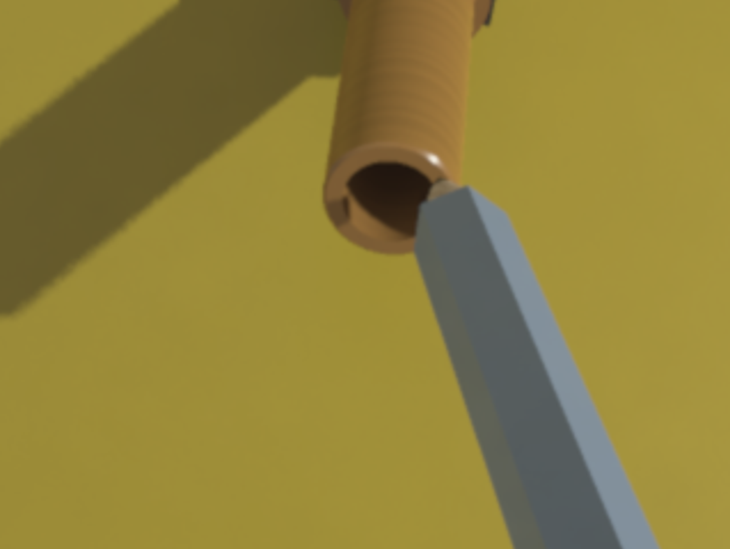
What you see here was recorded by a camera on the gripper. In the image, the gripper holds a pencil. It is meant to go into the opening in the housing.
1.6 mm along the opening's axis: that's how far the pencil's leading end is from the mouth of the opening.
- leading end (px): (439, 182)
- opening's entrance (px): (390, 201)
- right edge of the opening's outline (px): (439, 206)
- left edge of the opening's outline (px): (342, 196)
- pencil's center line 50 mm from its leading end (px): (519, 383)
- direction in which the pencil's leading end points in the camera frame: [-0.20, -0.44, 0.87]
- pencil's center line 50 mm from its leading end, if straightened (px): (412, 509)
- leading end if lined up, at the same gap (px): (389, 210)
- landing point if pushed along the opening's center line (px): (440, 173)

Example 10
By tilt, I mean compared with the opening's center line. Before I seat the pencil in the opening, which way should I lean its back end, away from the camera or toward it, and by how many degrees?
Away from the camera, by 15.6 degrees.

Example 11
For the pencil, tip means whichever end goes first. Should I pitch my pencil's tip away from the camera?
No.

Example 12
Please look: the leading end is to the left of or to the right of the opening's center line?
right

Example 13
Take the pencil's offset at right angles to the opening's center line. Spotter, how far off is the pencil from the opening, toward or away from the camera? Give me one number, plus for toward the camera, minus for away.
+4.3 mm

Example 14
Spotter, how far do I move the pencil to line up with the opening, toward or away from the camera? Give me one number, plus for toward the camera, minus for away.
-4.3 mm

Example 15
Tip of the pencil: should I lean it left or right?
Right.

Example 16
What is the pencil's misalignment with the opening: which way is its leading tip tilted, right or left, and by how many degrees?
Left, 8.9 degrees
